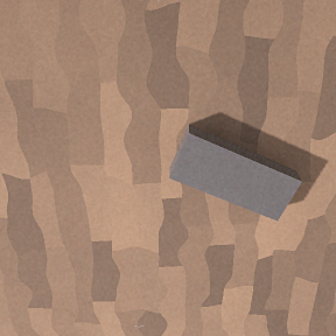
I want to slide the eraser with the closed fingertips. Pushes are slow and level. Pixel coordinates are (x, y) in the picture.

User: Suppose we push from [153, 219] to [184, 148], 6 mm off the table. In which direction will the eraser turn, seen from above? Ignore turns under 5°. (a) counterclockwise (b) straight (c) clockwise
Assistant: c
